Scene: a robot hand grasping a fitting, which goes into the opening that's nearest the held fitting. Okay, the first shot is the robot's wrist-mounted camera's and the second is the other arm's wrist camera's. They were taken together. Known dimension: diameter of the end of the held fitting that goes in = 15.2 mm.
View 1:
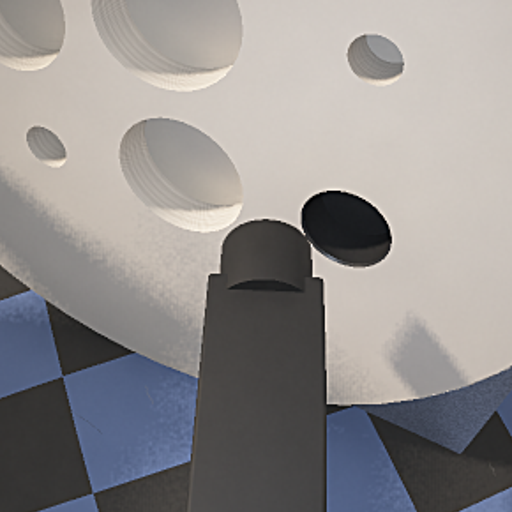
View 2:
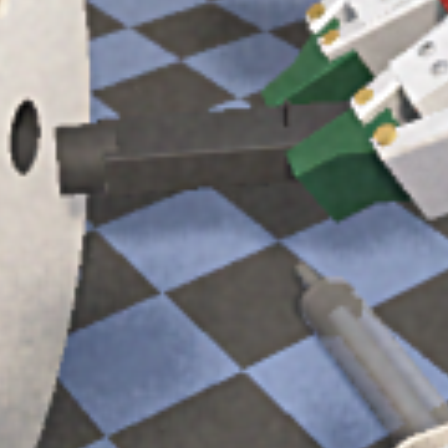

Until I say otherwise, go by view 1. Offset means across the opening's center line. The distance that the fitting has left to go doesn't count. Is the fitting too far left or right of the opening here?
left
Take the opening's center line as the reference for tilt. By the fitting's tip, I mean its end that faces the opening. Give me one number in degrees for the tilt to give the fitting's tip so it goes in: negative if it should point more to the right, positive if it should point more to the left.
-23°
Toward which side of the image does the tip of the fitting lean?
Left
